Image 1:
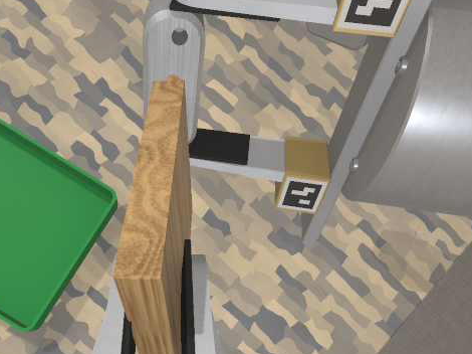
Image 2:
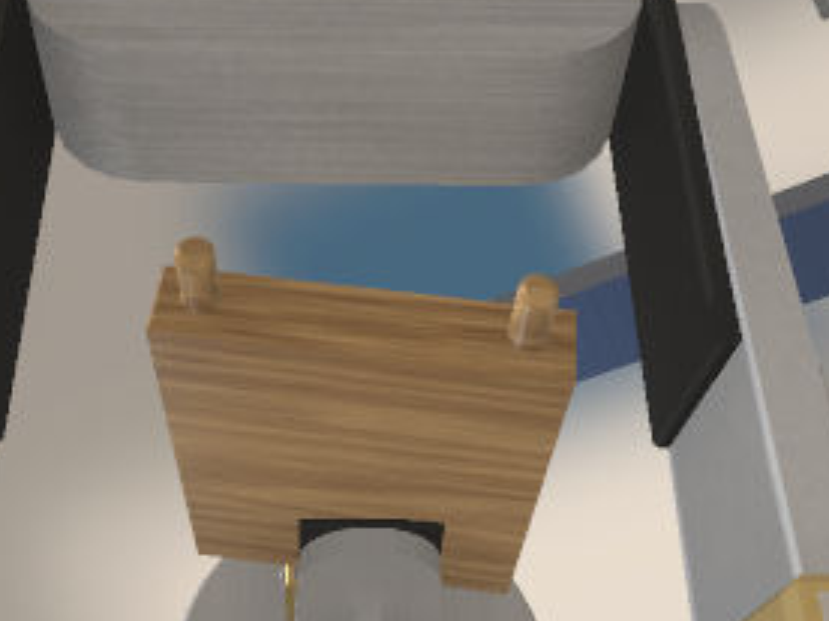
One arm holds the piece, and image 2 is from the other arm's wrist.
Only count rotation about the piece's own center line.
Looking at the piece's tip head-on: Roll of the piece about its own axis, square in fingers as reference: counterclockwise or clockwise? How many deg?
clockwise, 7 degrees
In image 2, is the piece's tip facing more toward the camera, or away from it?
toward
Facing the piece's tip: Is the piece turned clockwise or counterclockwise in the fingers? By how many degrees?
clockwise, 7 degrees
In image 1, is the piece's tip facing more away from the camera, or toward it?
away
